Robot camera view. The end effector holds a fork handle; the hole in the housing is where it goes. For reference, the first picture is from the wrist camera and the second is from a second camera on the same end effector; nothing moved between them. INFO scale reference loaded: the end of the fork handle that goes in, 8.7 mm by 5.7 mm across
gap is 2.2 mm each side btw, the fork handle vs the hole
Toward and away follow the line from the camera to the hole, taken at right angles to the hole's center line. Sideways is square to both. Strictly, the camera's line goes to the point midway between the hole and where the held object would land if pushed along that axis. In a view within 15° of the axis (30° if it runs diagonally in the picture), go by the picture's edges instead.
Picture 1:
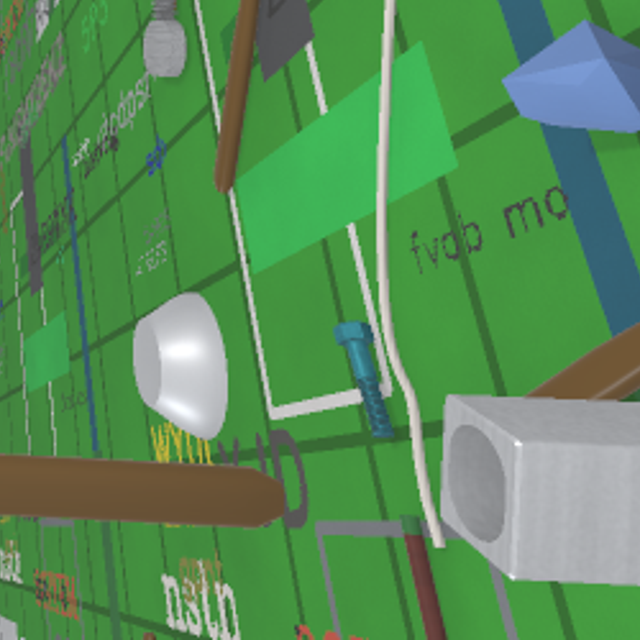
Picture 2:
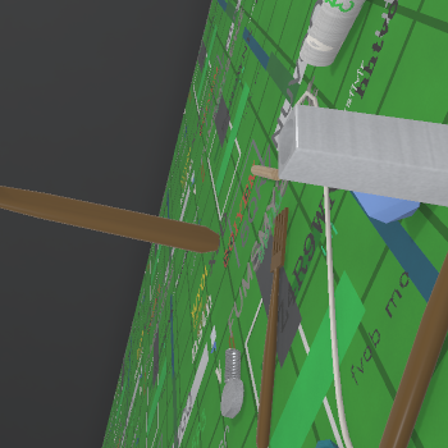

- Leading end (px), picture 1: [278, 498]
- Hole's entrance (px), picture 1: [475, 482]
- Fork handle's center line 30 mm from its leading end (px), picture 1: [77, 488]
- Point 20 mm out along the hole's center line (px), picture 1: [306, 474]
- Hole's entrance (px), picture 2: [286, 141]
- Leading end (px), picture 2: [217, 242]
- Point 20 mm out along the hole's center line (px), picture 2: [208, 129]
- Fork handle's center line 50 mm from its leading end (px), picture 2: [51, 207]
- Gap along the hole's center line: 9.5 mm
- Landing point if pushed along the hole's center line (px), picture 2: [251, 249]
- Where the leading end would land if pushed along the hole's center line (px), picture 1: [343, 501]
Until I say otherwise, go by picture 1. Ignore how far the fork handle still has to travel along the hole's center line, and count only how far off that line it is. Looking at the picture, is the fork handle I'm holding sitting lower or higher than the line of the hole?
lower
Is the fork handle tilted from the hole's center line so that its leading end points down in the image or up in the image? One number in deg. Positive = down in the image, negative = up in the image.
0
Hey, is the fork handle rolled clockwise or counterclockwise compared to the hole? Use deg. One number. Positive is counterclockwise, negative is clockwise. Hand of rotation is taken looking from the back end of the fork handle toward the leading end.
2
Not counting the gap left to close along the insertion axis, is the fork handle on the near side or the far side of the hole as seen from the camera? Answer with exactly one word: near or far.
far
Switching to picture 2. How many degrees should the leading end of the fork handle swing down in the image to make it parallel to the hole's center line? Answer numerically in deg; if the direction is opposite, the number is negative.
-1
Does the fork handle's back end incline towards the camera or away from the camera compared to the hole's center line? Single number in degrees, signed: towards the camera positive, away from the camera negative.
0
